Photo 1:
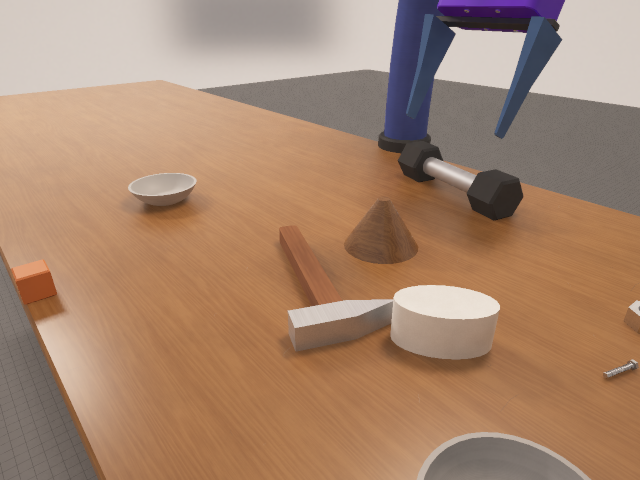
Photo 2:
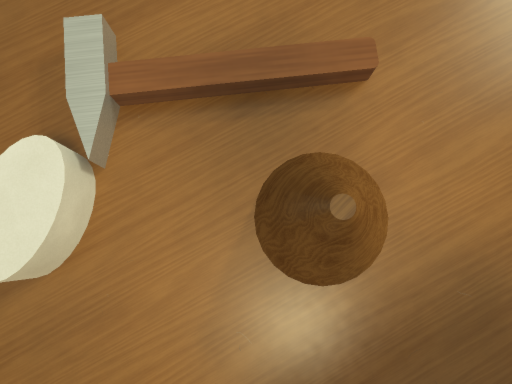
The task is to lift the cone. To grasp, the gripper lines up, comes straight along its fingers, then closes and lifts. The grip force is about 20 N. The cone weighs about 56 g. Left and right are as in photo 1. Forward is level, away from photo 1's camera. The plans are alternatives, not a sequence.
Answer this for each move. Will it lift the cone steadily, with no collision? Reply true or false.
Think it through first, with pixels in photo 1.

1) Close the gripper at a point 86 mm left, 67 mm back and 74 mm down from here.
Open fingertips: [334, 201] and [412, 237]
Their height above the table: 36 mm
Way in: clear.
The fingers overlap it by 21 mm from their tips.
They meet a corner or a slope.
That's too steep for friction to hold.
Answer: false

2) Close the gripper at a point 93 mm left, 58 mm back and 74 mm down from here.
Open fingertips: [328, 199] and [403, 233]
Their height above the table: 35 mm
Way in: clear.
The fingers overlap it by 22 mm from their tips.
They meet a corner or a slope.
That's too steep for friction to hold.
Answer: false
